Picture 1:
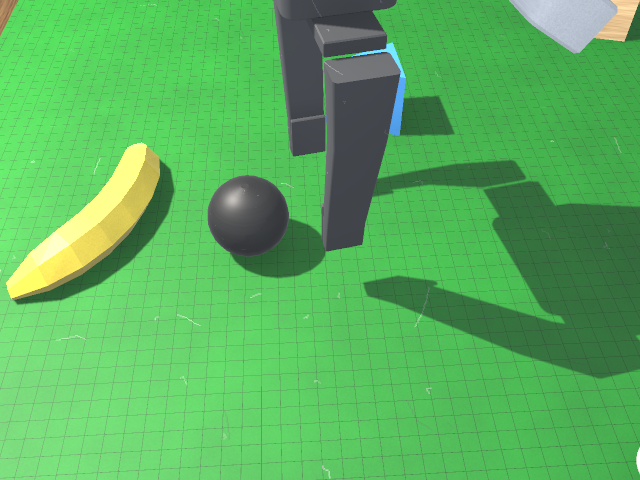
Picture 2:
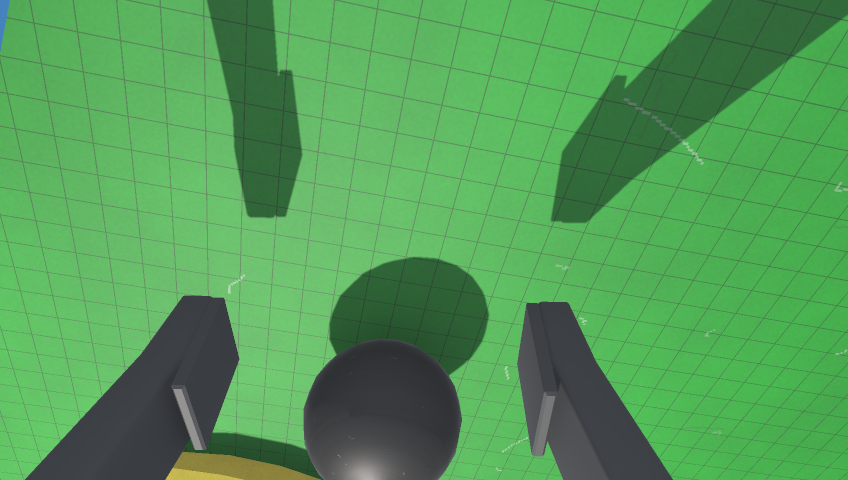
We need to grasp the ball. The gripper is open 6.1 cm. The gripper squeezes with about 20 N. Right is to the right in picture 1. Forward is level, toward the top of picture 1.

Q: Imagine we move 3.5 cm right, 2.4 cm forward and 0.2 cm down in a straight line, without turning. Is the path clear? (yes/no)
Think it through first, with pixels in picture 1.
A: Path of the gripper's tip: [323, 192] to [388, 165]
Height above the table: 2.8 cm to 2.6 cm
Nothing is in the way.
Answer: yes
